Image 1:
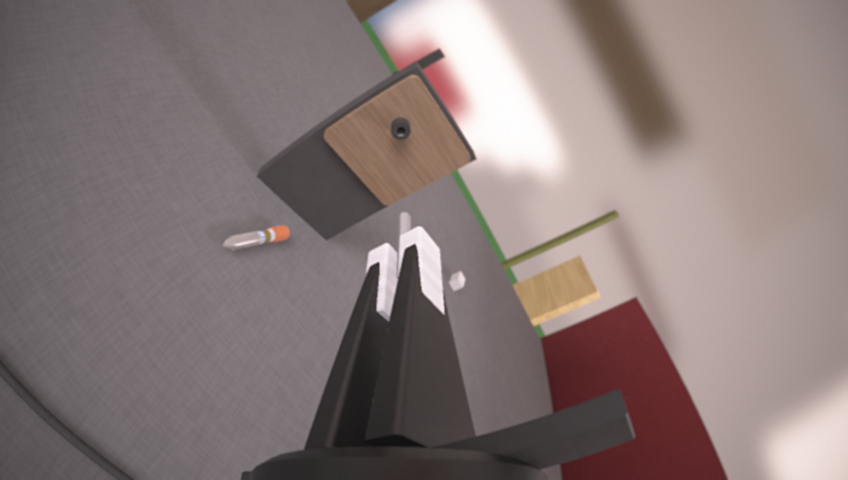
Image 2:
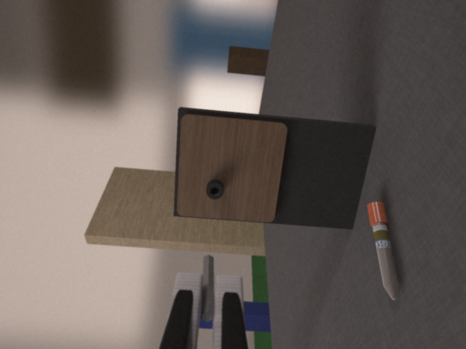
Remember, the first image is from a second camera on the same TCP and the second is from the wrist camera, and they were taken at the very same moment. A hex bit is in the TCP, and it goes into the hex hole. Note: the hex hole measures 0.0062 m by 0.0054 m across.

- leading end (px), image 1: (404, 216)
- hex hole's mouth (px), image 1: (400, 131)
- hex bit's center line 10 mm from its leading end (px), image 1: (403, 231)
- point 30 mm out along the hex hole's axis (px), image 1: (401, 155)
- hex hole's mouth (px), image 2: (215, 191)
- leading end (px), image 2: (208, 259)
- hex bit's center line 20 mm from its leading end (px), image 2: (208, 286)
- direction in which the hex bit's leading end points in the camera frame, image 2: [-0.06, -0.33, 0.94]
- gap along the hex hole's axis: 86.1 mm
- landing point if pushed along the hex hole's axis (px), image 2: (213, 192)
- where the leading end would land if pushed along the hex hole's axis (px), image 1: (400, 129)
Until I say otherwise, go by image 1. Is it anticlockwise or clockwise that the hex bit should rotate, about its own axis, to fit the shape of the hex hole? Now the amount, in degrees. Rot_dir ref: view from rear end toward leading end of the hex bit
Can't tell exactly from this view: probably between 21° clockwise and 10° anticlockwise. A closer look or another angle would help.
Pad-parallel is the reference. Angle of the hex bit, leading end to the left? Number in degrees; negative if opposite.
-2
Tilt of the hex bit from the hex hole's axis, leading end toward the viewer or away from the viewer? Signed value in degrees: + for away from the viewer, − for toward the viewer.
-1
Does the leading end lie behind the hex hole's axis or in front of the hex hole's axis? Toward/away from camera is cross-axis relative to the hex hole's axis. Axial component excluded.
in front
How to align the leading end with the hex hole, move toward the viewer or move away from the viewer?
away
